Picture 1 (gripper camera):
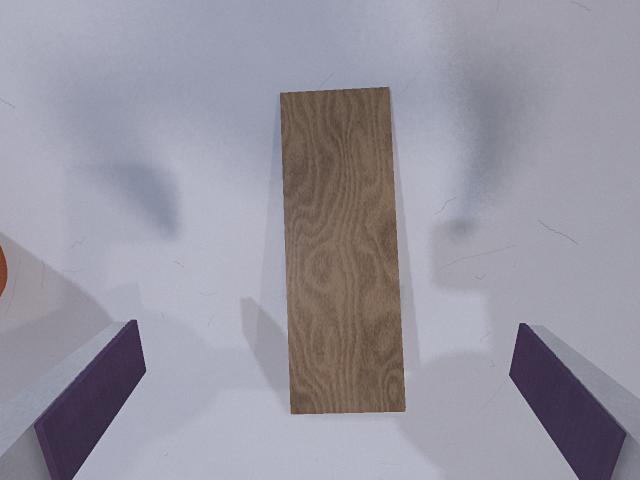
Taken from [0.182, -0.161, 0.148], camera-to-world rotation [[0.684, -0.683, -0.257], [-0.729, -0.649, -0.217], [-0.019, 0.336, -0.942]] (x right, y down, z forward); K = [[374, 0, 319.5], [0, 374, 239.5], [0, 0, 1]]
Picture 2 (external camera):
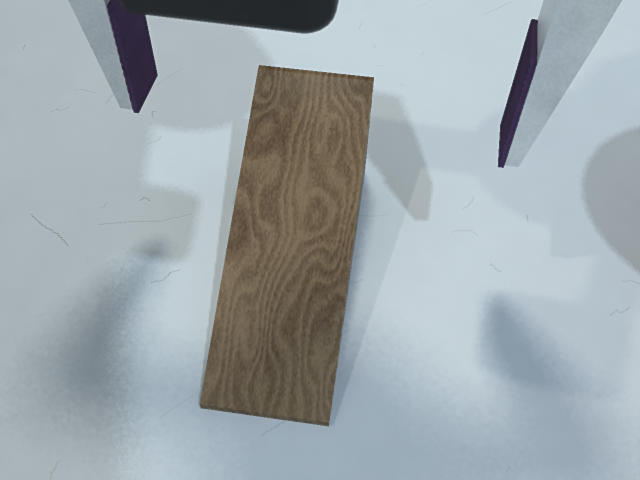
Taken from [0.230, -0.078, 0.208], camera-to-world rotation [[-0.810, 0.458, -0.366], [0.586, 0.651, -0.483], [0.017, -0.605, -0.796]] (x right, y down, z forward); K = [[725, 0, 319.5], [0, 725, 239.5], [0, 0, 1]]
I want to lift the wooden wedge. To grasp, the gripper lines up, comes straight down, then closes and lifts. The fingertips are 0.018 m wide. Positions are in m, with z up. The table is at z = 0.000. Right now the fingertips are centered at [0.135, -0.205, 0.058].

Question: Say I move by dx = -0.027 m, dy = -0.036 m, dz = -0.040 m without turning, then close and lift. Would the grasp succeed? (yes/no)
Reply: no

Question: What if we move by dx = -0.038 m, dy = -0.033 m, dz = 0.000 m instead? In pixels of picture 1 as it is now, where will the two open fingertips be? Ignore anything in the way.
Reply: [160, 472] and [480, 478]

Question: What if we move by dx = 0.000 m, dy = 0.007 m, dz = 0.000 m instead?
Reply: [122, 331] and [498, 335]

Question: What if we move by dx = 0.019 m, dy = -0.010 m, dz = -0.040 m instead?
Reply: [242, 267] and [521, 269]

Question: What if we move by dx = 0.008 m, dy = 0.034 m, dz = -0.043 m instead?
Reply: [131, 208] and [418, 209]

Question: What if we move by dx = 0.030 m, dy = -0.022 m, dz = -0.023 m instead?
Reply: [277, 290] and [595, 292]

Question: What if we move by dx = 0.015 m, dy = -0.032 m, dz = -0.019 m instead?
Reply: [271, 340] and [582, 343]
